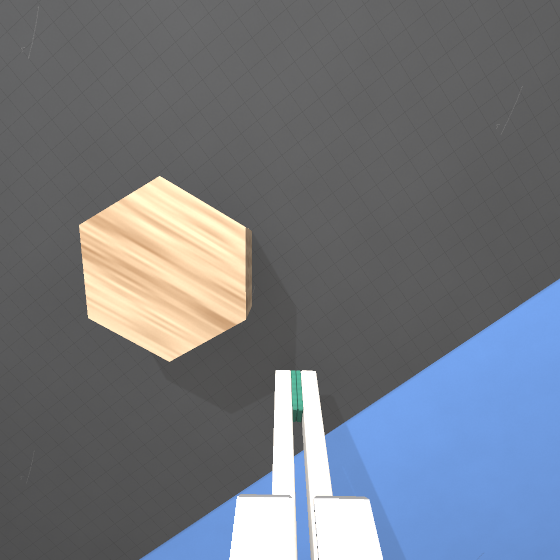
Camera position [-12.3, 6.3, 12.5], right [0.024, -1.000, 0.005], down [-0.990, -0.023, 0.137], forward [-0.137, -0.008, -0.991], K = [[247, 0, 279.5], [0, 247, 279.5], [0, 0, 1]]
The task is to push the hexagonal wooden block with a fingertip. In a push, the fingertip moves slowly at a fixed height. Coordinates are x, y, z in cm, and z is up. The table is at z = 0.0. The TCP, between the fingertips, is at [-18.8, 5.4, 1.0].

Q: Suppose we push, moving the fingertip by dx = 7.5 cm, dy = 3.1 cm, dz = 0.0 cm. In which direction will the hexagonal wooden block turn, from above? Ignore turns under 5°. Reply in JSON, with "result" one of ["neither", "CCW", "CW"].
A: {"result": "CCW"}

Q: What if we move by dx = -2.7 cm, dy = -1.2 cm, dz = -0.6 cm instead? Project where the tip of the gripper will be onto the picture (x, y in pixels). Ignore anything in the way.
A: [315, 417]
